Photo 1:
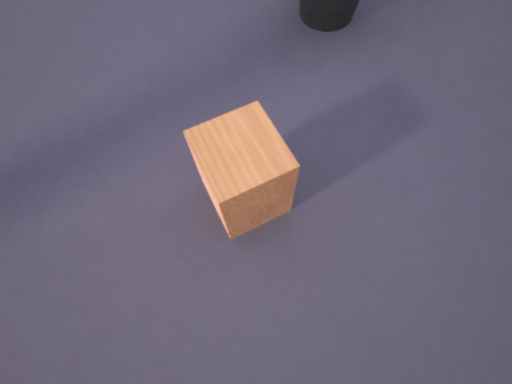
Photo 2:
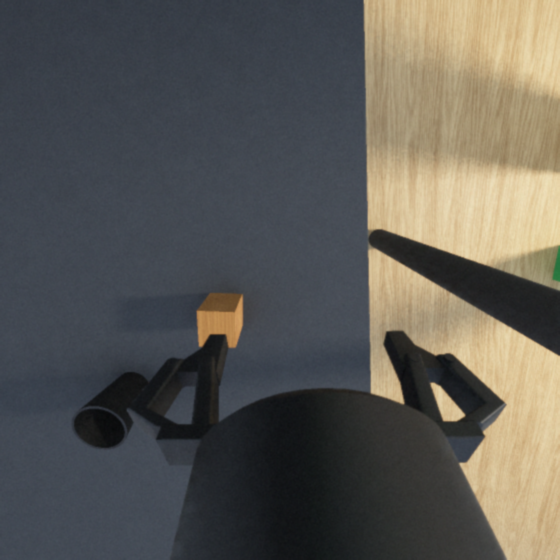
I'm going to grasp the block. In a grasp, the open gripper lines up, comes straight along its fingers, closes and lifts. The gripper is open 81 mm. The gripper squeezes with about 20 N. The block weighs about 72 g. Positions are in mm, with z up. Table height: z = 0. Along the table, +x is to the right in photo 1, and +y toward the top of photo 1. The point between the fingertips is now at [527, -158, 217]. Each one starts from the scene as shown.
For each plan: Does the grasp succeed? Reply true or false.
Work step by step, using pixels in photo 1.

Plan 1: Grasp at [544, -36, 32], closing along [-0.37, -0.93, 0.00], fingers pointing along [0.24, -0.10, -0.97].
Open fingertips: [173, 218] and [232, 109]
Their height above the table: 32 mm
Way in: clear.
The fingers overlap it by 28 mm from their tips.
They meet a corner or a slope.
That's too steep for friction to hold.
Answer: false

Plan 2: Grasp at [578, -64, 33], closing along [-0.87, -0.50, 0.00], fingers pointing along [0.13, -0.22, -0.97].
Open fingertips: [195, 237] and [320, 169]
Their height above the table: 33 mm
Way in: clear.
The fingers overlap it by 29 mm from their tips.
Width at the pads: 45 mm
Once gripped, the pads press on it about 5° from head-on.
Weight: about 72 g
Center of mass: [243, 175]
The pads can hold that.
Answer: true

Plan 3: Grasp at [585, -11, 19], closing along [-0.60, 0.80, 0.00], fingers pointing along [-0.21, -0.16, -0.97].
Open fingertips: [236, 100] and [311, 180]
Their height above the table: 19 mm
Way in: clear.
Between the pads: nothing. They close 5 mm to the side of it.
Answer: false

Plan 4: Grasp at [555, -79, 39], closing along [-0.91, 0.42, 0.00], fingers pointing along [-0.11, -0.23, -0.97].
Open fingertips: [152, 194] and [289, 255]
Their height above the table: 39 mm
Way in: clear.
The fingers overlap it by 22 mm from their tips.
They meet a corner or a slope.
That's too steep for friction to hold.
Answer: false

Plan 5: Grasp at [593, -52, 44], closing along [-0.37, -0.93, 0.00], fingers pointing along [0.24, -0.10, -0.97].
Open fingertips: [260, 240] and [310, 115]
Their height above the table: 44 mm
Way in: clear.
The fingers overlap it by 17 mm from their tips.
They meet a corner or a slope.
That's too steep for friction to hold.
Answer: false

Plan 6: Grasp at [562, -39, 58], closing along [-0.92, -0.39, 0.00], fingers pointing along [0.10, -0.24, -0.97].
Open fingertips: [153, 165] and [299, 113]
Their height above the table: 58 mm
Way in: clear.
The fingers overlap it by 3 mm from their tips.
Width at the pads: 43 mm
Once gripped, the pads press on it head-on.
Weight: about 72 g
Center of mass: [243, 175]
The pads can hold that.
Answer: true

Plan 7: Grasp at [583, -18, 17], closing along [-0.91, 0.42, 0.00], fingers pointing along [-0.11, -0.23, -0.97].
Open fingertips: [215, 126] and [326, 169]
Their height above the table: 17 mm
Way in: clear.
The fingers overlap it by 15 mm from their tips.
They only catch its edge, so the first finger pushes it aside.
Answer: false

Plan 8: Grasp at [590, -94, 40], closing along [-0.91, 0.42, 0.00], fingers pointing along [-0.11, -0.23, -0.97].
Open fingertips: [213, 219] and [365, 287]
Their height above the table: 40 mm
Way in: a finger hits the block at [208, 183].
Answer: false
